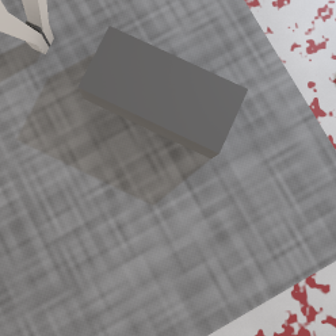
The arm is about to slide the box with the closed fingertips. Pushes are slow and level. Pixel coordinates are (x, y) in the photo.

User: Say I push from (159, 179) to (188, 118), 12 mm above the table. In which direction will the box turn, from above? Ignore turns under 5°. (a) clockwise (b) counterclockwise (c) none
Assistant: b

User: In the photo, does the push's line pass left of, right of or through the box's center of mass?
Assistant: Right of it

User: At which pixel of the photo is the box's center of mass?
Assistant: (161, 94)
